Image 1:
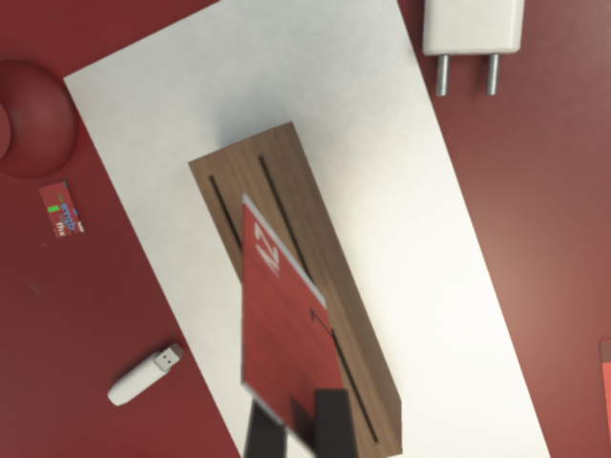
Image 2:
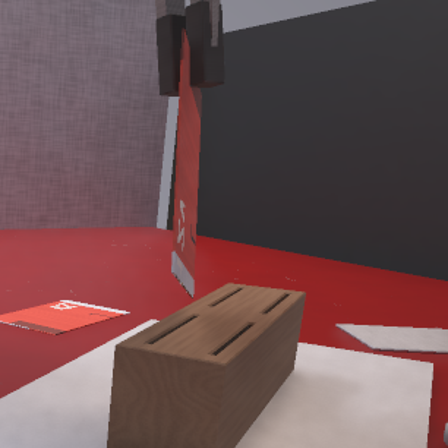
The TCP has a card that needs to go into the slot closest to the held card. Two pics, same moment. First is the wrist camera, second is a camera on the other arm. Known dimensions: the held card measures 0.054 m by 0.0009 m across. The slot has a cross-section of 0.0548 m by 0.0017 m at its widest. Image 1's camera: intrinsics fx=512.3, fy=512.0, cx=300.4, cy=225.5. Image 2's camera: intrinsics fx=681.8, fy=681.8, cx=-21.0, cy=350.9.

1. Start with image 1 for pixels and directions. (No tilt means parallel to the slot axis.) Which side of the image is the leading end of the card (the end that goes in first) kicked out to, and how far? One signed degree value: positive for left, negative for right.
15.3°
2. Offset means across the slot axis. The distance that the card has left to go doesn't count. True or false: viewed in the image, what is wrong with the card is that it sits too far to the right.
True
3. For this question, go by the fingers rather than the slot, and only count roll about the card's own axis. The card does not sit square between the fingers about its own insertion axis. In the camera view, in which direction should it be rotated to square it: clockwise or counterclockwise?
Clockwise
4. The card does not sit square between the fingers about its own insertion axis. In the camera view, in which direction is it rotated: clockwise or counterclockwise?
Counterclockwise
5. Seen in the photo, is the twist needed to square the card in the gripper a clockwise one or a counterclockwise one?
It's a clockwise twist.
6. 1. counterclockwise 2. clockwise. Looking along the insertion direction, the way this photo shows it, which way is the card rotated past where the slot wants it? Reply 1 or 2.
1
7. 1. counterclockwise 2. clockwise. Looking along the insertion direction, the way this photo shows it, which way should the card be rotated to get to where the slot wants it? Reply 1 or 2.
2
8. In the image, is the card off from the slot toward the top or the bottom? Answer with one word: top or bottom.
bottom
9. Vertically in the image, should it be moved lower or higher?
Higher
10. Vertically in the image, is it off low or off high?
Low
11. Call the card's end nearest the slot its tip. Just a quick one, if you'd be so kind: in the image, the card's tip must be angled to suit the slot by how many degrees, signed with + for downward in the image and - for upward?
+13.4°
